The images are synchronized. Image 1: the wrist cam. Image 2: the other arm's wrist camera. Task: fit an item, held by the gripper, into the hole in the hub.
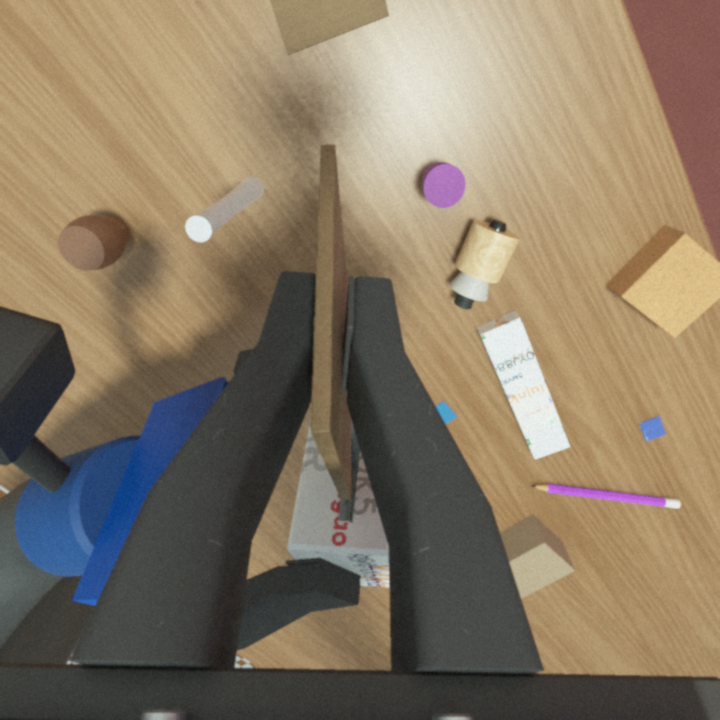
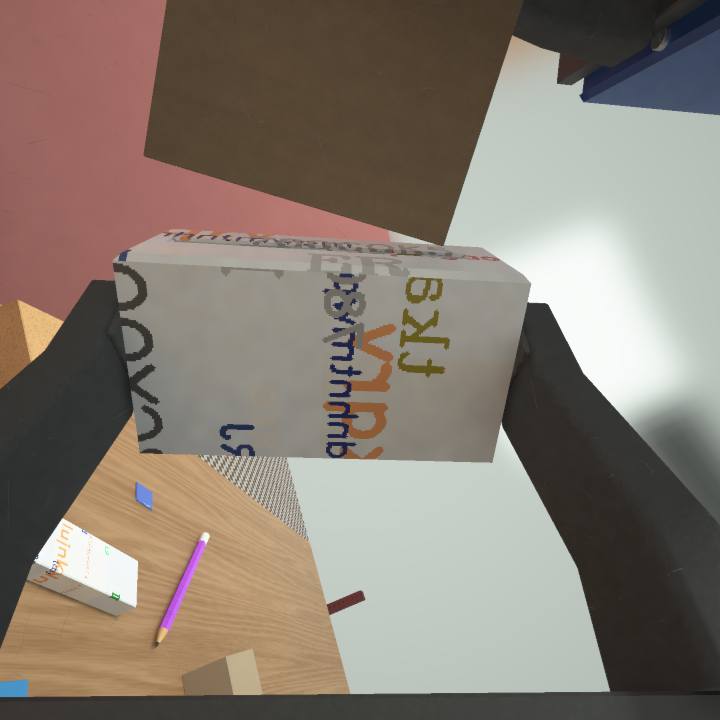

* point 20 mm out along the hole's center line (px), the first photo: [347, 396]
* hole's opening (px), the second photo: [322, 247]
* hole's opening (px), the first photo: [355, 427]
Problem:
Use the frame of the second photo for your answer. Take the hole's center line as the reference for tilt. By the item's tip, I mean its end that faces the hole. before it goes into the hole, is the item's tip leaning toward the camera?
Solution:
yes
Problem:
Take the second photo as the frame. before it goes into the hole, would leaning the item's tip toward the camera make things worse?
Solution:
yes
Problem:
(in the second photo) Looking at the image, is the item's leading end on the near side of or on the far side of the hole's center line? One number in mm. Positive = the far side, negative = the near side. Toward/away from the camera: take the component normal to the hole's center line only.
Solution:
-2.2
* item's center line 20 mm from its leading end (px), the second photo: [328, 104]
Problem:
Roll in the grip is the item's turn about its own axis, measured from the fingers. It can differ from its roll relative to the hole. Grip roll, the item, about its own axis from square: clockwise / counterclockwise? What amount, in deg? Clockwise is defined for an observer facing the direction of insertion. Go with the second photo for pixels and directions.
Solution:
2 deg counterclockwise
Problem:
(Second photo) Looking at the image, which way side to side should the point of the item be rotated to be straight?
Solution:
Right
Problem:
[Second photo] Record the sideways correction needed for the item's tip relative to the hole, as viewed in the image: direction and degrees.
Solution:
Right, 13°
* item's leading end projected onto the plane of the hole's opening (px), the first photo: [350, 416]
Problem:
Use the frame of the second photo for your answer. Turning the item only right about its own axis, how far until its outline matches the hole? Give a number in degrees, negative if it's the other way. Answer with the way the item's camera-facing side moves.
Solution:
-5
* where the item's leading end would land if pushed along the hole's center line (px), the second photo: [303, 248]
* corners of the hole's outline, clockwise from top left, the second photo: [169, 240], [176, 237], [461, 254], [466, 258]
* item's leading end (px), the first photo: [346, 403]
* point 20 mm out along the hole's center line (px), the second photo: [325, 150]
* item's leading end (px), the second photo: [304, 204]
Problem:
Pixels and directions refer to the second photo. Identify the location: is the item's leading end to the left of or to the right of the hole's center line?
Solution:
left
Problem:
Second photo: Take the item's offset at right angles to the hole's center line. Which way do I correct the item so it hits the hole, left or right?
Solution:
right
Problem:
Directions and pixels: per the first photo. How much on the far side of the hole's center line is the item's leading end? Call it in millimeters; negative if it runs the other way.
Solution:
+4.7
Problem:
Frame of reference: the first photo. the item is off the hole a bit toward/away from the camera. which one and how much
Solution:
away, 4.7 mm
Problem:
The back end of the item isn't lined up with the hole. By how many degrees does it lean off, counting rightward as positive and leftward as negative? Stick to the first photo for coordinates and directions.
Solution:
+2°
